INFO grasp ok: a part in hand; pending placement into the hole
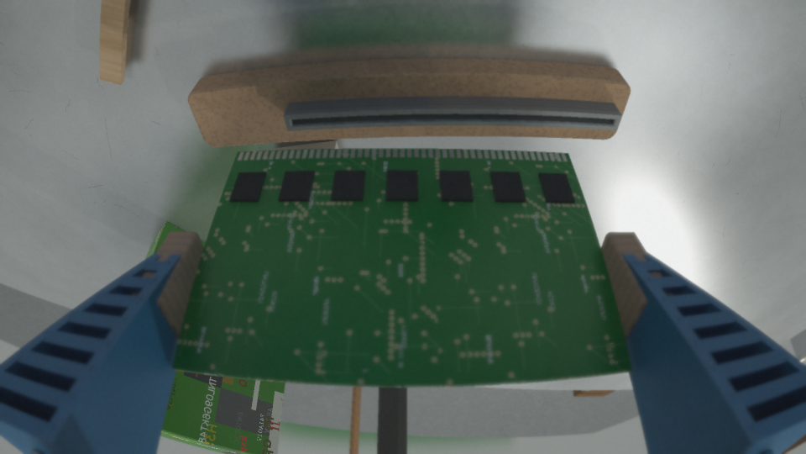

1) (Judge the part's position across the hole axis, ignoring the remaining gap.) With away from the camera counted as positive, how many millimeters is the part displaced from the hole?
4.4 mm
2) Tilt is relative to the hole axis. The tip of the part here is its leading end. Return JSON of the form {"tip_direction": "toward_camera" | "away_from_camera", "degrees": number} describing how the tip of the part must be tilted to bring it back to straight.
{"tip_direction": "away_from_camera", "degrees": 2}
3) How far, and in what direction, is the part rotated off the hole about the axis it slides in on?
2 degrees clockwise
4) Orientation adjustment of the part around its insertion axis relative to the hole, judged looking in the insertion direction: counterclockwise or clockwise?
counterclockwise
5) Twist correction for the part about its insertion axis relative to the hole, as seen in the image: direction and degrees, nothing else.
counterclockwise 2°
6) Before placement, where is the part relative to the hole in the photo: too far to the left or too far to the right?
It's too far to the left.
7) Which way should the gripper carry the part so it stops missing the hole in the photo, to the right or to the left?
It should carry it to the right.
